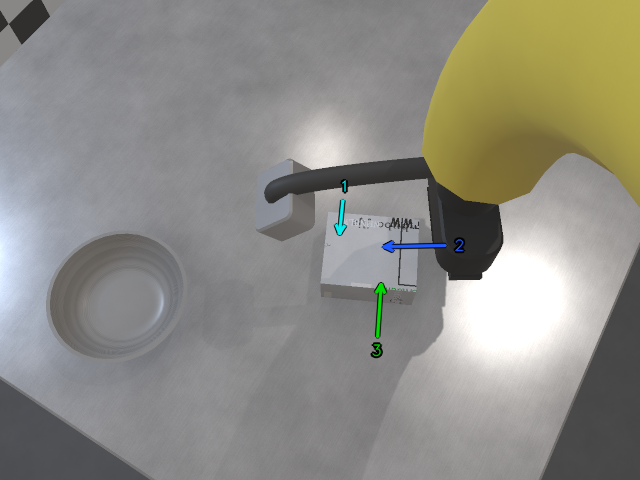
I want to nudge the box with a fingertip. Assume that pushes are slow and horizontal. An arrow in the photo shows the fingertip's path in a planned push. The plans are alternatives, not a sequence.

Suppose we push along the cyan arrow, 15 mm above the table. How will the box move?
It slides, and turns counterclockwise by about 15° (seen from above).

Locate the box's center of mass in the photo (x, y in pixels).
(369, 258)

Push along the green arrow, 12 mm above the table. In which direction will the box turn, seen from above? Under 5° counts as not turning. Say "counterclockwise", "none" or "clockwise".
counterclockwise
